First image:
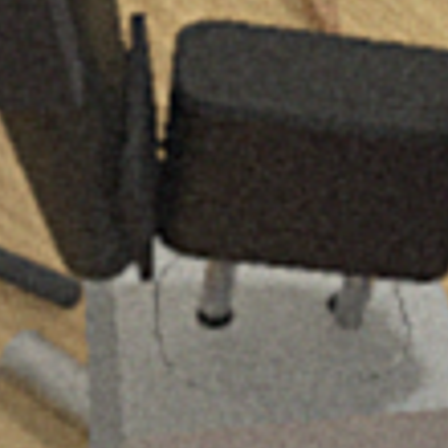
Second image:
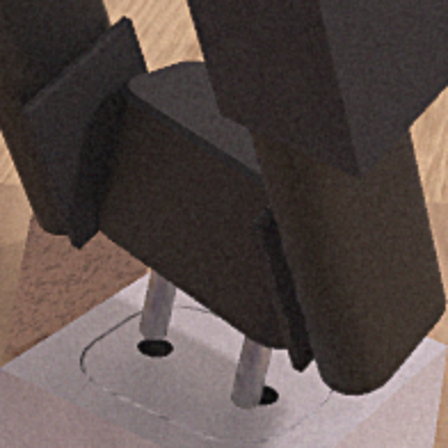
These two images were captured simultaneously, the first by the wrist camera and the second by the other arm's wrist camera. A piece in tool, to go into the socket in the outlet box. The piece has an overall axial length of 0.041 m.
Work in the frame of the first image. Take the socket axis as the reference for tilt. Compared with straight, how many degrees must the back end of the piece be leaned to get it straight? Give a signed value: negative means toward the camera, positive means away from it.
-2°
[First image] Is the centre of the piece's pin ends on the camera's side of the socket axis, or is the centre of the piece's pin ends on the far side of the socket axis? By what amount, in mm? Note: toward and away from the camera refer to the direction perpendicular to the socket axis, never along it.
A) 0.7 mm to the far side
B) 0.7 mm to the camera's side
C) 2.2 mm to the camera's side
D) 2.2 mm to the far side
C
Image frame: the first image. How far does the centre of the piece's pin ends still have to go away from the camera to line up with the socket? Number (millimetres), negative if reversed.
2.2
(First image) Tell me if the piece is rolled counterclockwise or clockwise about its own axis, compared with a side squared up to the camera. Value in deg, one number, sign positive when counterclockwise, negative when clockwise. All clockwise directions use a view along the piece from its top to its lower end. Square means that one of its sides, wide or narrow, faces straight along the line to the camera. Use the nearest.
11
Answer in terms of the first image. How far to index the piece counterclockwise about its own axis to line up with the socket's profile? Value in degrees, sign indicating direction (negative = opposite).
8
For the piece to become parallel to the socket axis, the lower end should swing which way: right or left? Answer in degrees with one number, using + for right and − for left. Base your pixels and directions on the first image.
7
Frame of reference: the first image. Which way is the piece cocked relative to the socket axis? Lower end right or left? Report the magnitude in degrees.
7 deg left
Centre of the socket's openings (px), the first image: (280, 310)
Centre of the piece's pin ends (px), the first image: (280, 314)
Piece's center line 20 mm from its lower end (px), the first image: (306, 209)
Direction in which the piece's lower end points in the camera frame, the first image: [-0.14, 0.72, 0.68]
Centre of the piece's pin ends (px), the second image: (197, 367)
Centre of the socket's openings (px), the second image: (207, 370)
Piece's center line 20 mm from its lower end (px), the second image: (223, 253)
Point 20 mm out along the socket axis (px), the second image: (218, 251)
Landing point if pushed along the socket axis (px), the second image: (196, 376)
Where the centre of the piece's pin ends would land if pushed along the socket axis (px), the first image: (280, 321)
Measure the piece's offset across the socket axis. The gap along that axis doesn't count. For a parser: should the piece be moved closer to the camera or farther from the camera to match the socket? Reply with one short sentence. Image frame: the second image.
It should be moved farther from the camera.
